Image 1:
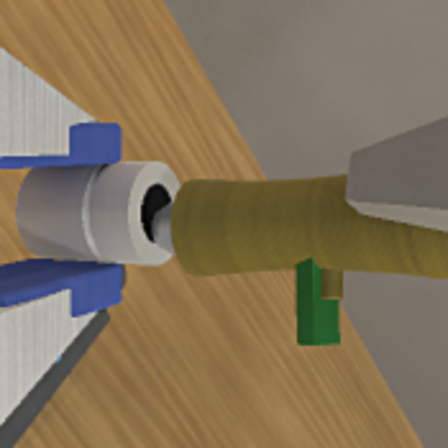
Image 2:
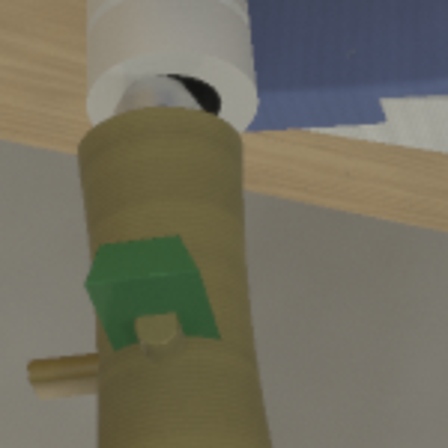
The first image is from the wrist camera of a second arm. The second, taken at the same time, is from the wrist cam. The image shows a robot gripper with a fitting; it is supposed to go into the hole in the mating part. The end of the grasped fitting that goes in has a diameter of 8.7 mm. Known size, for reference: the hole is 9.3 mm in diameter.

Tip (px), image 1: [162, 229]
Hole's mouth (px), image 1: [157, 213]
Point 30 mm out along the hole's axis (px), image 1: [338, 218]
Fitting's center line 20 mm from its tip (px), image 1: [276, 224]
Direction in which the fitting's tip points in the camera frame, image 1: [-0.78, 0.09, 0.62]
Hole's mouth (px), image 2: [171, 105]
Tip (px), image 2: [155, 94]
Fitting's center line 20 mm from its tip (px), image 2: [170, 288]
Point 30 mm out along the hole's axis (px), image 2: [188, 402]
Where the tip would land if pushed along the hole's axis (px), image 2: [154, 91]
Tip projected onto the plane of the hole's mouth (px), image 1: [160, 229]
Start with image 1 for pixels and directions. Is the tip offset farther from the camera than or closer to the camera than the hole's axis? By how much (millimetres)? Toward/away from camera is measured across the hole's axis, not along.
1 mm farther
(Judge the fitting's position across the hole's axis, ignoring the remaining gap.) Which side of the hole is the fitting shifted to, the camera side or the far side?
The far side, 1 mm.
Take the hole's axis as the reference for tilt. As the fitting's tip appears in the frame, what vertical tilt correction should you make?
Tip tilted up
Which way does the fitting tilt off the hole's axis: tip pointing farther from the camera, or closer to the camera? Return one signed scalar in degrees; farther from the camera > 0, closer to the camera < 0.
+1
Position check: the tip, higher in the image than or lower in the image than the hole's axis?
Lower
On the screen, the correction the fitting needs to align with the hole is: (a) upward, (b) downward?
(a) upward
